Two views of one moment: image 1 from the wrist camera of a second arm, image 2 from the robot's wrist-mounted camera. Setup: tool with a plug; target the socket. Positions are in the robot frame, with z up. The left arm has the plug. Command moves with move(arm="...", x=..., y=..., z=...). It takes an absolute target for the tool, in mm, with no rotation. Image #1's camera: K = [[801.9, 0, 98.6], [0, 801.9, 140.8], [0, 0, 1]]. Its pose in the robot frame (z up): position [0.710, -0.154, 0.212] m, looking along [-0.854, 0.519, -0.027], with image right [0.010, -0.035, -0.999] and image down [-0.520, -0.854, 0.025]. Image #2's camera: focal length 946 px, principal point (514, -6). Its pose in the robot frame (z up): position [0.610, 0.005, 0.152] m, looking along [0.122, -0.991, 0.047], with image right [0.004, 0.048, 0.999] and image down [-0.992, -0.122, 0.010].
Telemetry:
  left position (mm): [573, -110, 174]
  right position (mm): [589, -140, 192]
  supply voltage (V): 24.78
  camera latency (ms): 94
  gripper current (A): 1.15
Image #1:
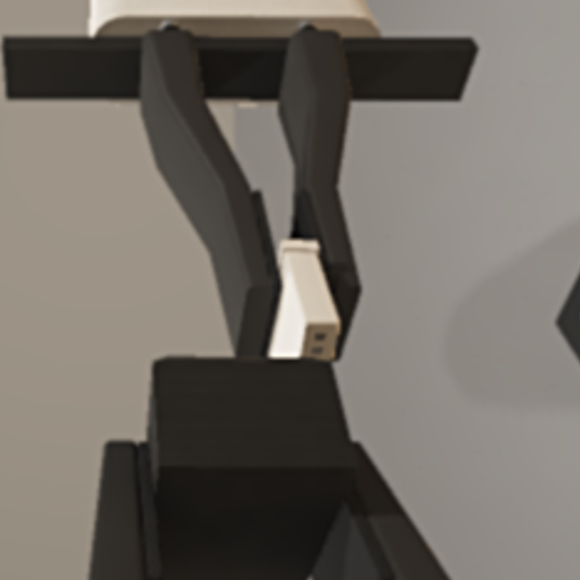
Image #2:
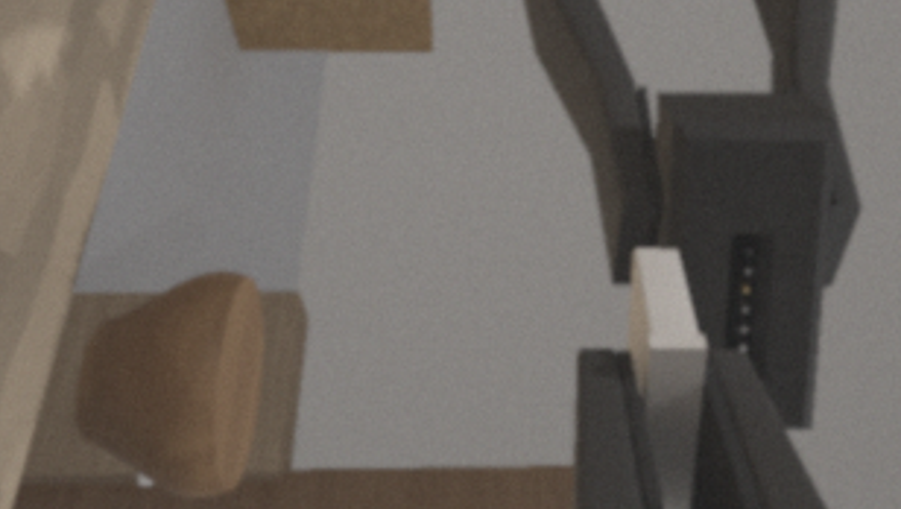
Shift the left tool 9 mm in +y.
move(arm="left", x=573, y=-101, z=174)
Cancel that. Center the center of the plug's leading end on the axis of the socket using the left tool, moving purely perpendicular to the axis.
move(arm="left", x=569, y=-111, z=190)
